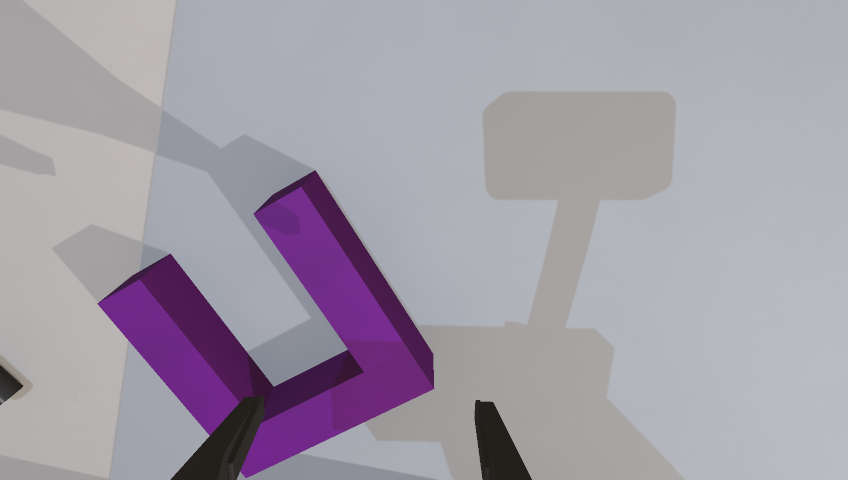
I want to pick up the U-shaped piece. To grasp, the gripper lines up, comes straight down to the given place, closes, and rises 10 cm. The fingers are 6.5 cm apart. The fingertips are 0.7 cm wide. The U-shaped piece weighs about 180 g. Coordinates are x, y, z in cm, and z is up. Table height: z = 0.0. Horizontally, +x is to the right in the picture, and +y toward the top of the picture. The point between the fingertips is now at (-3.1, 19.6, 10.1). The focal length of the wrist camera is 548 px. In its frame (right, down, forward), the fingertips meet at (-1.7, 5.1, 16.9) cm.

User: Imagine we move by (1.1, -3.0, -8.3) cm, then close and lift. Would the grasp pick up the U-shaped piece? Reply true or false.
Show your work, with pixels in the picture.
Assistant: Open fingertips: (341, 347) and (480, 350)
Their height above the table: 1.8 cm
Way in: clear.
The fingers overlap it by 1.2 cm from their tips.
Width at the pads: 3.1 cm
Once gripped, the pads press on it about 20° from head-on.
Weight: about 180 g
Center of mass: (290, 345), 4.7 cm horizontally from the middle of where it's gripped
The pads can hold that.
Answer: true

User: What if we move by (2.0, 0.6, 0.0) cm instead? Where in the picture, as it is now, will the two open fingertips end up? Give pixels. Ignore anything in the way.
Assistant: (328, 387) and (541, 391)

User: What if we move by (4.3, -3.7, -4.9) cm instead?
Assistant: (408, 405) and (564, 408)
